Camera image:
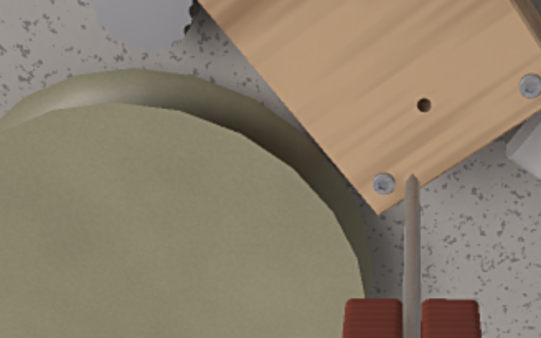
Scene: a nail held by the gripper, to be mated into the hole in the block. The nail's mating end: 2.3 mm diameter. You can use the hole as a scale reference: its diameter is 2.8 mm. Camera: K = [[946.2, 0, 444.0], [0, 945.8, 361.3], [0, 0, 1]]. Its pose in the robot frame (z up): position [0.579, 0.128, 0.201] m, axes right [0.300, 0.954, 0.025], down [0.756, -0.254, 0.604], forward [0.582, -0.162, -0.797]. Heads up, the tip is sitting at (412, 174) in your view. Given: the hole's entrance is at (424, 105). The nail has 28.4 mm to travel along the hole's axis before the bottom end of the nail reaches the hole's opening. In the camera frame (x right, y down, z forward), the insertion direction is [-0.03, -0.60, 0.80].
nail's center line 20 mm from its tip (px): (412, 236)
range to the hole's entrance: 18.2 cm
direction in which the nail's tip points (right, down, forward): [-0.03, -0.60, 0.80]
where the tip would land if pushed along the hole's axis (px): (412, 106)

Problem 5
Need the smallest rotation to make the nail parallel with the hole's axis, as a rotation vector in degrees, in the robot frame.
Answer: [0, 0, 0]

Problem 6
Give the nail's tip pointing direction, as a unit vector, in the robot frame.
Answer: [0.00, 0.00, -1.00]

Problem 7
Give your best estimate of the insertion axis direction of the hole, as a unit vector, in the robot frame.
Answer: [0.00, 0.00, -1.00]

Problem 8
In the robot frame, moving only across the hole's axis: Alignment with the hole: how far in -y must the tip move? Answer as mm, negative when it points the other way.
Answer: -2.0
